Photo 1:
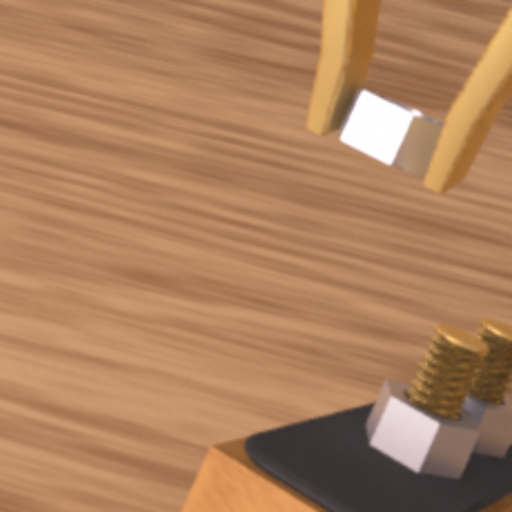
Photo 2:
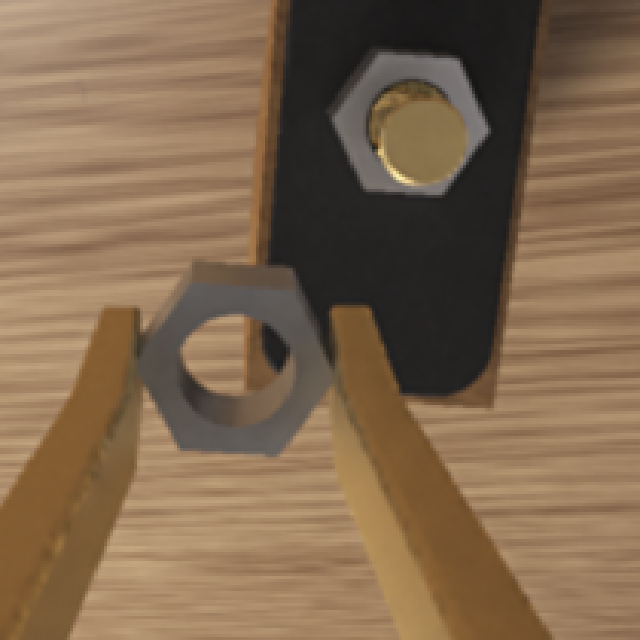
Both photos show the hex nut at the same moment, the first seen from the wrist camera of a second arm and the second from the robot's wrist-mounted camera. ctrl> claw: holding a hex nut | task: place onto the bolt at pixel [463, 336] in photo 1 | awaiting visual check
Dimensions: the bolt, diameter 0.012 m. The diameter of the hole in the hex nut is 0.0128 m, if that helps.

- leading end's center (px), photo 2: (235, 343)
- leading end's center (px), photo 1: (384, 156)
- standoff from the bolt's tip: 27.1 mm
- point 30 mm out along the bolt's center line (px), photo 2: (460, 184)
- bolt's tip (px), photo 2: (424, 141)
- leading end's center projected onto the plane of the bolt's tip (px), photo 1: (325, 286)

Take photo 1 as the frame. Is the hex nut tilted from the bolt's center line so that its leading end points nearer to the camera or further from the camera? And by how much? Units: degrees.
0°
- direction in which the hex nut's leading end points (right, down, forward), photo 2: [0.00, -0.31, 0.95]

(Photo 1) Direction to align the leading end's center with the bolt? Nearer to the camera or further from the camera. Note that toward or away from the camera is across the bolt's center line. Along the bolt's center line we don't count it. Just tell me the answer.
further

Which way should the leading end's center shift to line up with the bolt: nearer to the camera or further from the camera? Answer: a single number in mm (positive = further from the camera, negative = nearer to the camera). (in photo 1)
12.4
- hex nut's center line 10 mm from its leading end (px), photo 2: (235, 371)
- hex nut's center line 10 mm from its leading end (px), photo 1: (406, 109)
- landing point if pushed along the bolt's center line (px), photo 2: (236, 283)

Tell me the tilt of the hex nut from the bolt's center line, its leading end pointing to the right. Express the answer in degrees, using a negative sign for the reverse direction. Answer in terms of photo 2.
0

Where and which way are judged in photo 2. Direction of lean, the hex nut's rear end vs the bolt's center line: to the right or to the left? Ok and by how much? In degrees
0°
